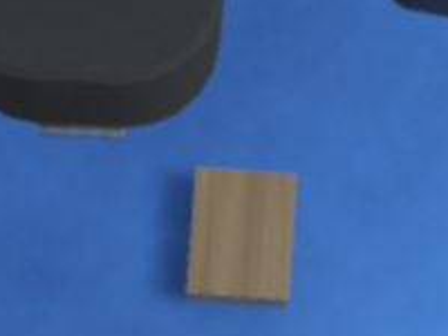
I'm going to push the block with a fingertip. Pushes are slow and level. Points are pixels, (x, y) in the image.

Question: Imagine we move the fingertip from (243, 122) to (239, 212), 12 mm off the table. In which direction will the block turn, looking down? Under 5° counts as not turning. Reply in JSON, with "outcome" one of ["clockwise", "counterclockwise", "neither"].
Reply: {"outcome": "neither"}
